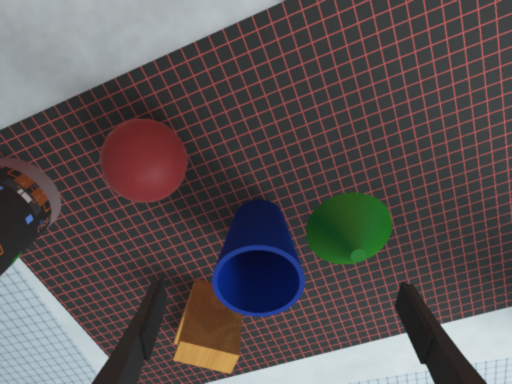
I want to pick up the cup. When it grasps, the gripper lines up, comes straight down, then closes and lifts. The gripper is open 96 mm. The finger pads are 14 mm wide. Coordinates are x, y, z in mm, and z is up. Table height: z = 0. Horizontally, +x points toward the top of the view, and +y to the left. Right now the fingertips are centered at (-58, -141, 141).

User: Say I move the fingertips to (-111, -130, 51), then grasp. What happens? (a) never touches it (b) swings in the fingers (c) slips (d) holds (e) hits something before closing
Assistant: d

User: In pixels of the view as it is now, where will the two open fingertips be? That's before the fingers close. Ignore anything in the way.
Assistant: (189, 256) and (323, 258)

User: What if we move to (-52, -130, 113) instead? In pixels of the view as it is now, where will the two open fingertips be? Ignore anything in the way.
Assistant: (156, 238) and (356, 241)

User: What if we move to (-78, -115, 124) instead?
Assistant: (126, 296) and (322, 299)
